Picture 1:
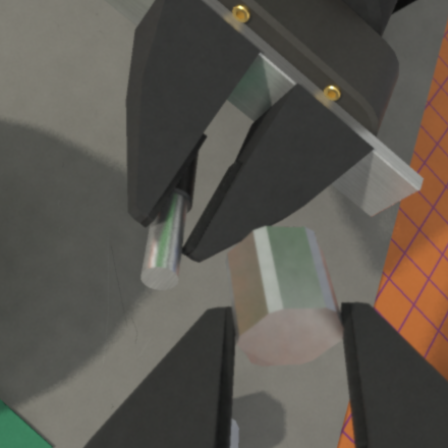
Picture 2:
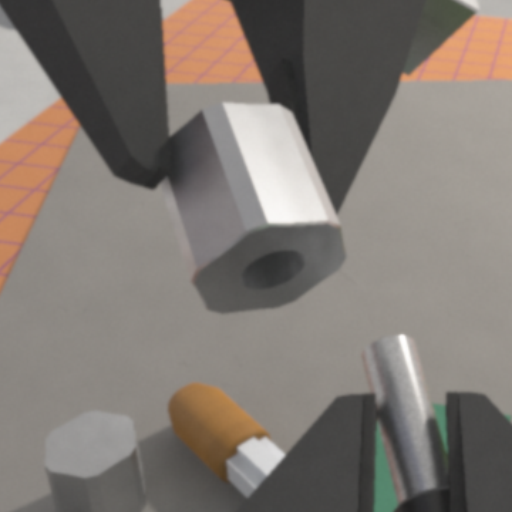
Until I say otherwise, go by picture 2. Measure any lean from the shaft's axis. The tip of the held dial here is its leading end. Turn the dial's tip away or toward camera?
toward
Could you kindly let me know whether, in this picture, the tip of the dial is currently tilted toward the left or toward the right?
The tip is tilted toward the right.
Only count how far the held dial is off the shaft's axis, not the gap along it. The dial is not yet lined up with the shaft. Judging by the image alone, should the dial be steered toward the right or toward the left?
Toward the right
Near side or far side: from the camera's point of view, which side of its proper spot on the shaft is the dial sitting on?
Near side
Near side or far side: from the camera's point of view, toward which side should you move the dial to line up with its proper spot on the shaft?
Far side
